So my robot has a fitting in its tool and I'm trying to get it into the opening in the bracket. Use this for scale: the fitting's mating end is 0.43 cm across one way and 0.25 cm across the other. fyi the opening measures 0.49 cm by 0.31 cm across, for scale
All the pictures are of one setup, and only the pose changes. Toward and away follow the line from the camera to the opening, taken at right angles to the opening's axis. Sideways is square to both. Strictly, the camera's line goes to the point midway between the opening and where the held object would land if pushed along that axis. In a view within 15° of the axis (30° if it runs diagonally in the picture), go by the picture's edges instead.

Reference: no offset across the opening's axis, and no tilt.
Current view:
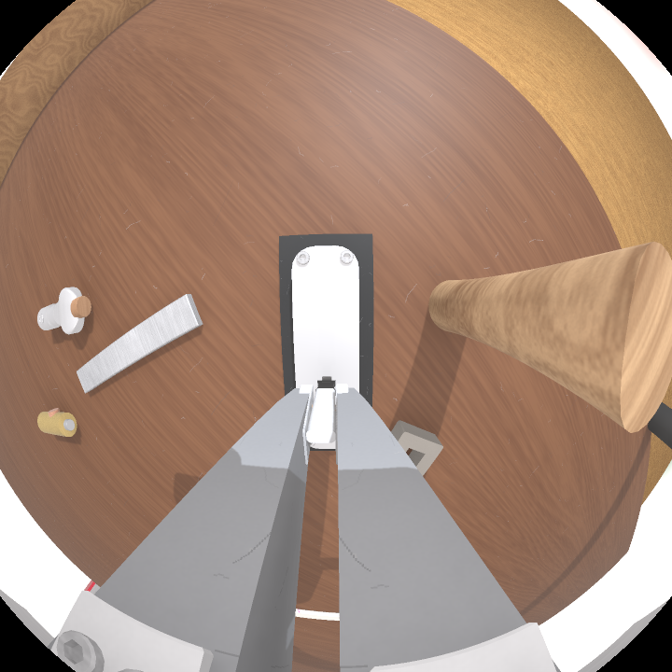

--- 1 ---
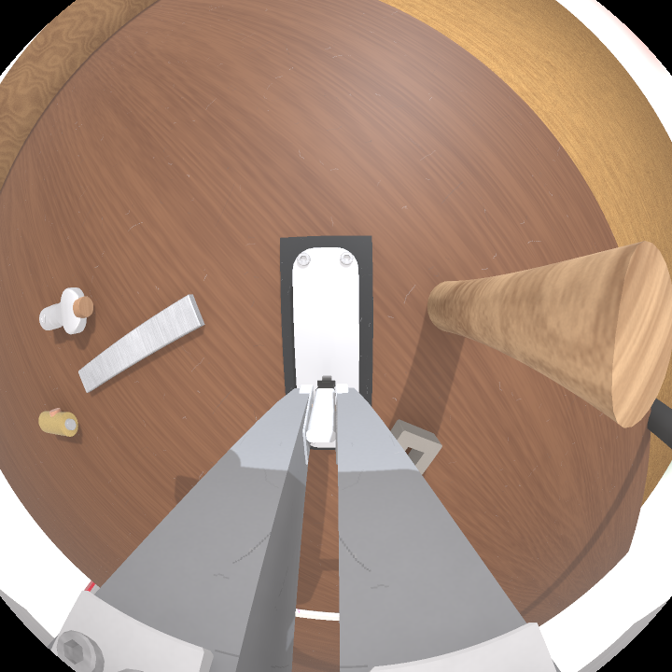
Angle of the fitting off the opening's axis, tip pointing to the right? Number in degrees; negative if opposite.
-0.1

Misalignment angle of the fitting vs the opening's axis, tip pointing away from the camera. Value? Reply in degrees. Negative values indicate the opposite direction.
0.0

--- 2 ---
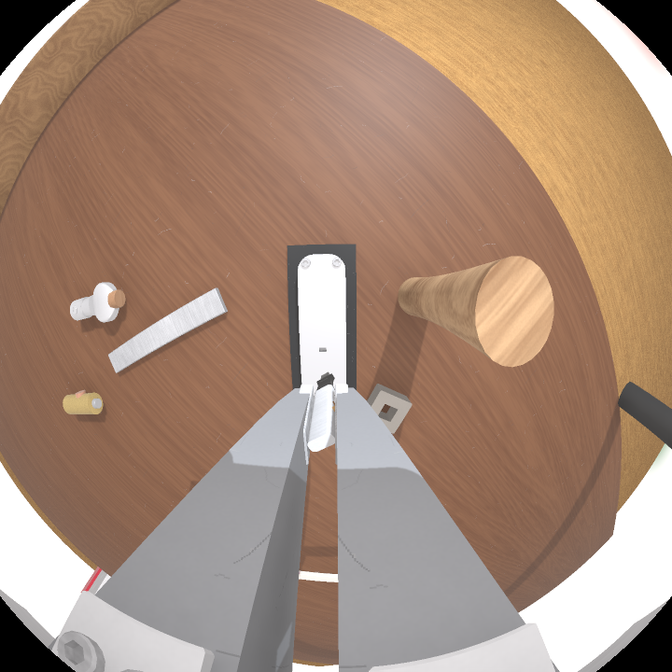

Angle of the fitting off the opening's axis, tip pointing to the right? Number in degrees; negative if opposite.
+1.3

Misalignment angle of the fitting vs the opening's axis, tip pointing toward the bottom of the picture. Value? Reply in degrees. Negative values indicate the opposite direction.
-2.8

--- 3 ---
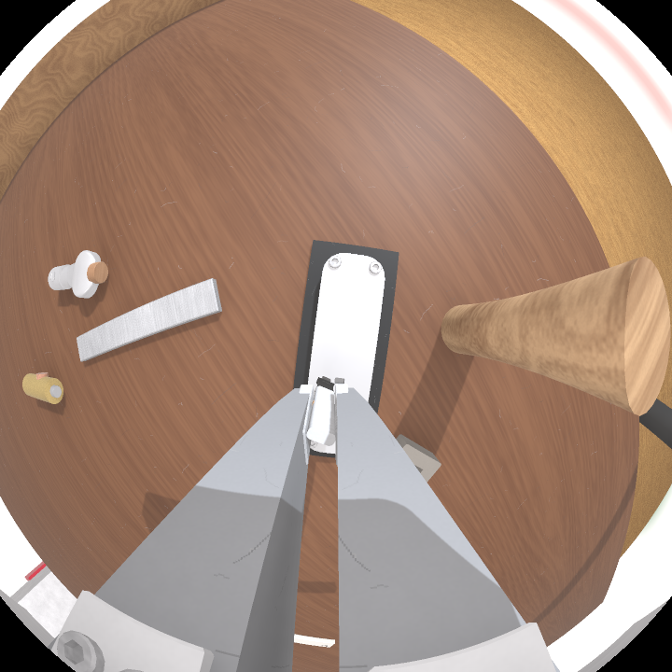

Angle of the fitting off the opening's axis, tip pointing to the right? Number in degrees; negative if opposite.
+0.2

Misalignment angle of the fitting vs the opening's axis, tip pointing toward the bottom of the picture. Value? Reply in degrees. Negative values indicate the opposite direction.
-6.9

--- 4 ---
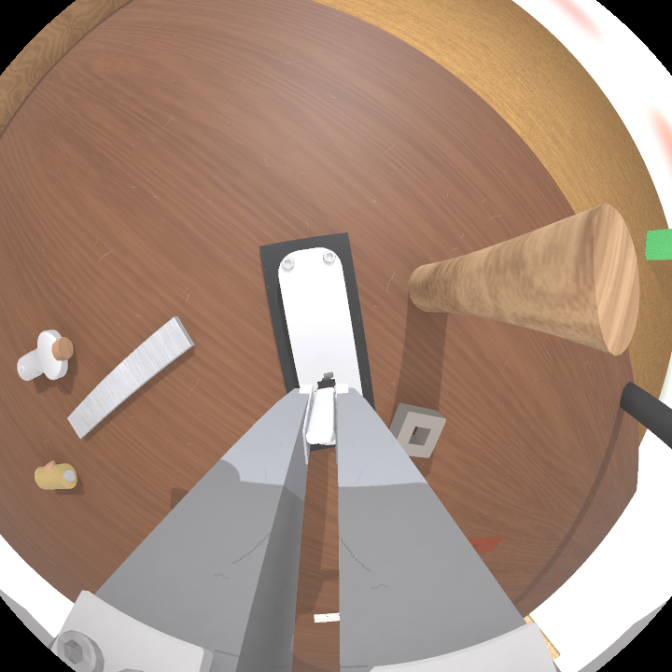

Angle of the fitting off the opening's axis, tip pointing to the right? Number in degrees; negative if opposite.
+8.2

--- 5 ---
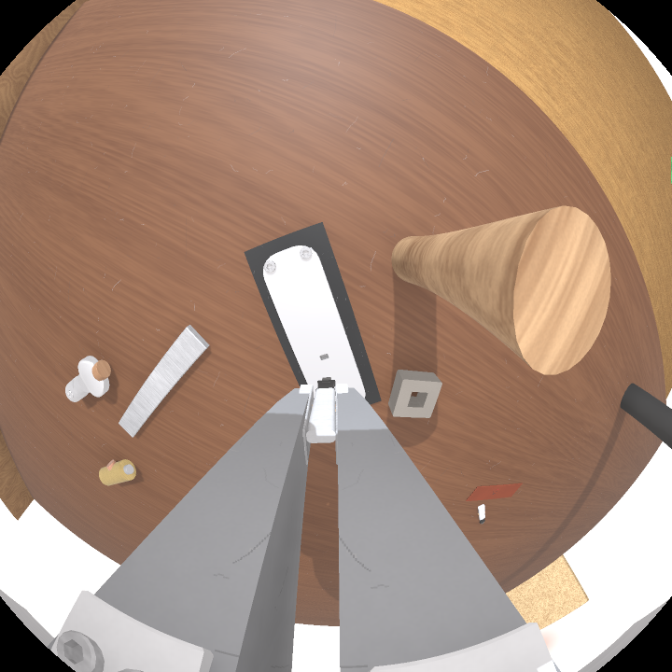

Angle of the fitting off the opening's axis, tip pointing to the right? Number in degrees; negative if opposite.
+2.6

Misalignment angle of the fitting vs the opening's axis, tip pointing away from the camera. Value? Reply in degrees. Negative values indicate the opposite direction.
+9.8

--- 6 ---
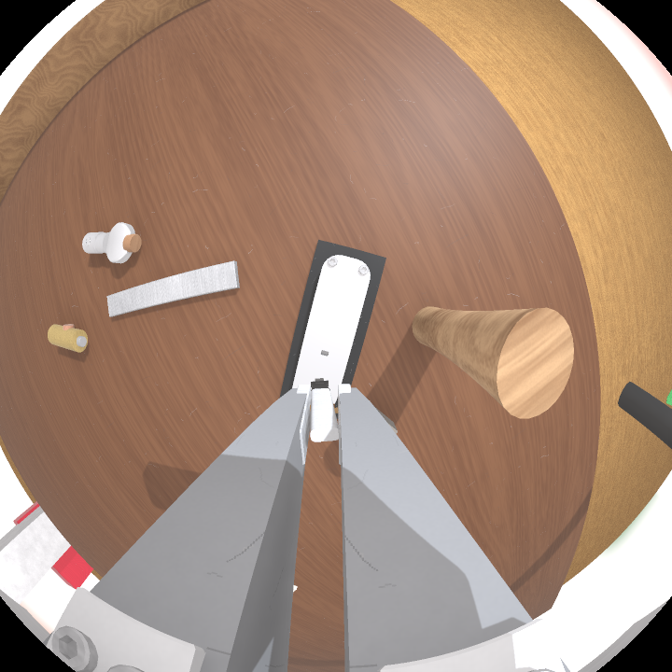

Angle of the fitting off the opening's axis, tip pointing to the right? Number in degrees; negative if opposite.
-5.1

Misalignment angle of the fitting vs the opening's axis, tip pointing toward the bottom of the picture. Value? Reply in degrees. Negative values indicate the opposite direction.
+0.8

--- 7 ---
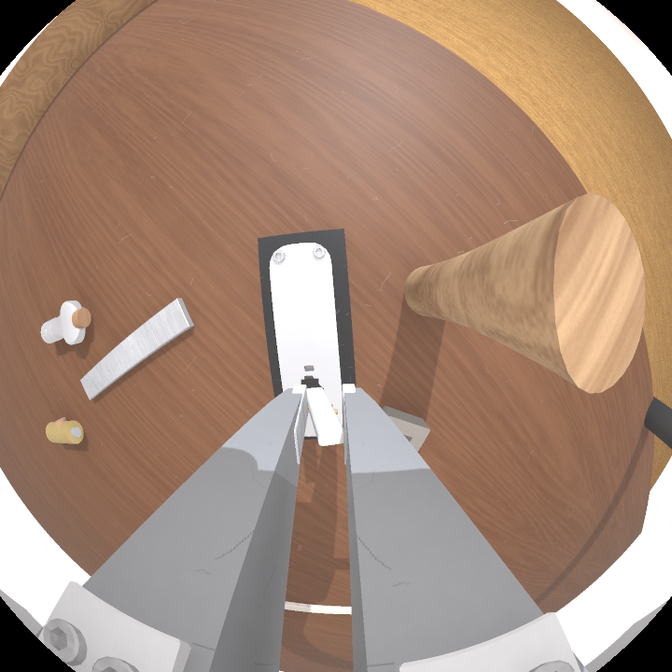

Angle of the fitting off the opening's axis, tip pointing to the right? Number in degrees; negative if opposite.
-13.1
